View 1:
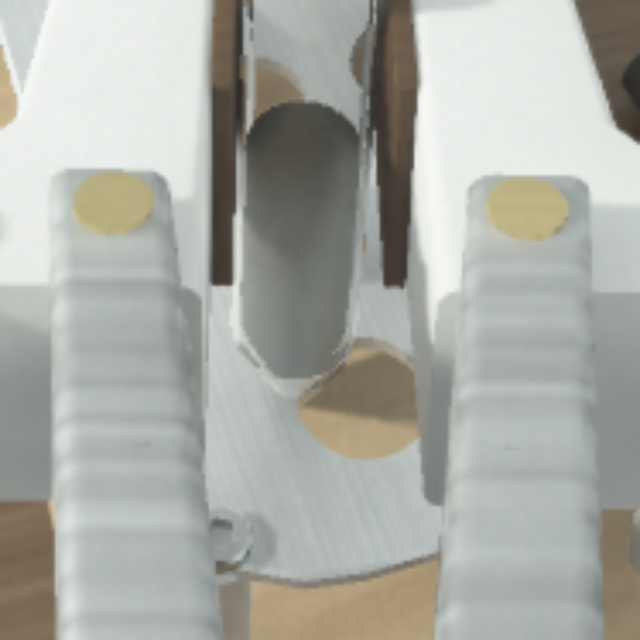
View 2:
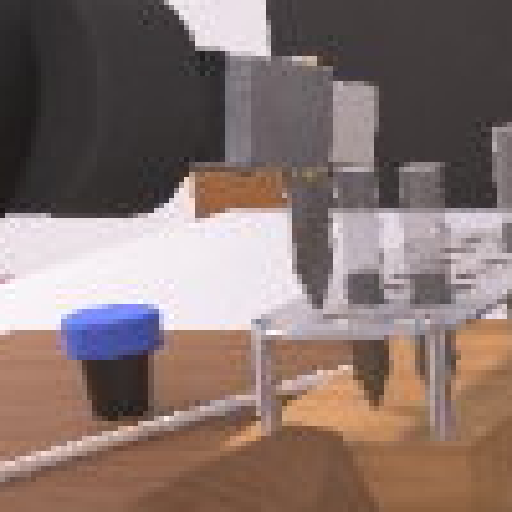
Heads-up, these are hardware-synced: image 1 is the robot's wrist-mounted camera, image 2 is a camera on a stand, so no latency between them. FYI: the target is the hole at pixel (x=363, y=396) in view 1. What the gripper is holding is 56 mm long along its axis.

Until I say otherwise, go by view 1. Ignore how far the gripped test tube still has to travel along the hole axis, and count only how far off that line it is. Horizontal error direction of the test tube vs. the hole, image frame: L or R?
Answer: L
